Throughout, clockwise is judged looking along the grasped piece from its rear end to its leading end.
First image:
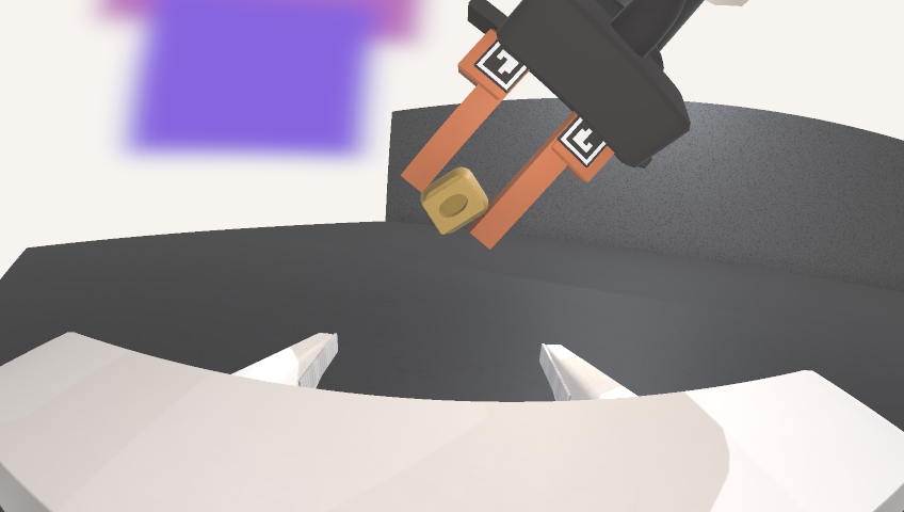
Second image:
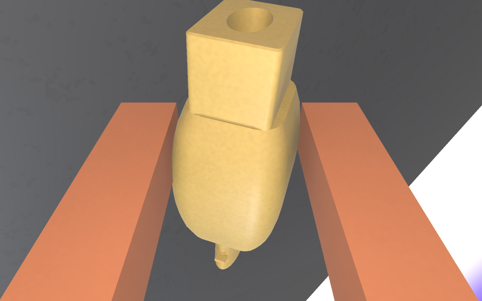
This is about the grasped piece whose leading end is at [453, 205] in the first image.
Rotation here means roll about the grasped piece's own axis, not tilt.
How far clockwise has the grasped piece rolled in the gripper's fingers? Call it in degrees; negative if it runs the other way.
-17
